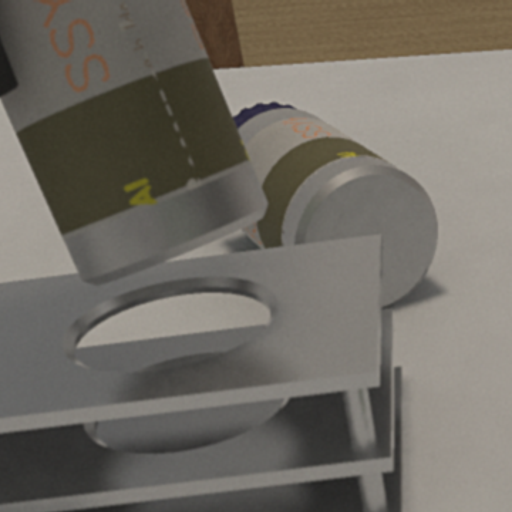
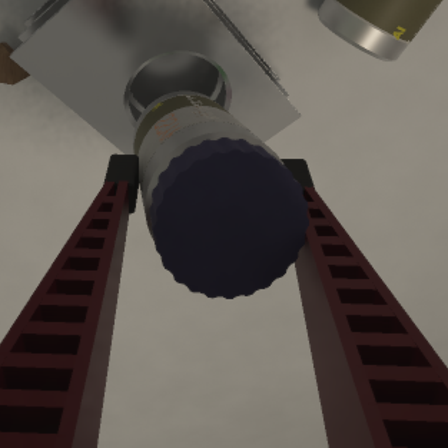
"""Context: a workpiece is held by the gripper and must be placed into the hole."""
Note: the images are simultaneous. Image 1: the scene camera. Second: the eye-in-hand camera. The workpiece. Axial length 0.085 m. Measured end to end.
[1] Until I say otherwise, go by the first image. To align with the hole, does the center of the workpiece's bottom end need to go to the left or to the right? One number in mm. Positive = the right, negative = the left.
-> -5.1

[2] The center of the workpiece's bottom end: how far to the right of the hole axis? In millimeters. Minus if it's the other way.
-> +5.1

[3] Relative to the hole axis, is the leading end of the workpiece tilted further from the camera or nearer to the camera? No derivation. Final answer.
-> nearer

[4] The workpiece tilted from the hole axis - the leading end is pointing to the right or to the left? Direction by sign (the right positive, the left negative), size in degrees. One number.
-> +10

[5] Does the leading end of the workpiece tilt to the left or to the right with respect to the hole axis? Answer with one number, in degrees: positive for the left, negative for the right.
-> -10

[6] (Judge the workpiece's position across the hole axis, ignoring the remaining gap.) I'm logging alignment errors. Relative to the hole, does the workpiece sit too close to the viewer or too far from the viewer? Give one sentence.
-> It sits too close to the viewer.

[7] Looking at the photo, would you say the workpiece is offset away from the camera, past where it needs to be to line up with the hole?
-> No

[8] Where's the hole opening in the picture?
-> (170, 321)

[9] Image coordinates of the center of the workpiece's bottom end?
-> (179, 250)

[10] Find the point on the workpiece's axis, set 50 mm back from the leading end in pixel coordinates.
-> (79, 19)

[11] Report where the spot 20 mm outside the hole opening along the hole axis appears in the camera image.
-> (150, 236)

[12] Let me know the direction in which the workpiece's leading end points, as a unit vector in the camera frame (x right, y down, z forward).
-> [0.36, 0.91, 0.22]

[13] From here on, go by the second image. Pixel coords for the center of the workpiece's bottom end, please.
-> (182, 139)

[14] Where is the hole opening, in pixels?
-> (178, 100)

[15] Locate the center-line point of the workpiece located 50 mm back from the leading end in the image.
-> (205, 179)

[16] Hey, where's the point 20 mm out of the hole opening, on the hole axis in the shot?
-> (183, 125)

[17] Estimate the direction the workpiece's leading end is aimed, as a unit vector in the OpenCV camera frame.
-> [-0.13, -0.19, 0.97]

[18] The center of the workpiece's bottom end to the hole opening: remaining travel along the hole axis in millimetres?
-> 18.1 mm

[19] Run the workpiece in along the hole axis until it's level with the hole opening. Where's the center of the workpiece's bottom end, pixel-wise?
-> (178, 116)

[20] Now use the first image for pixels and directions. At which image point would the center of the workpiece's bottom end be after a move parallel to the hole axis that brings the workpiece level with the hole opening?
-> (196, 328)
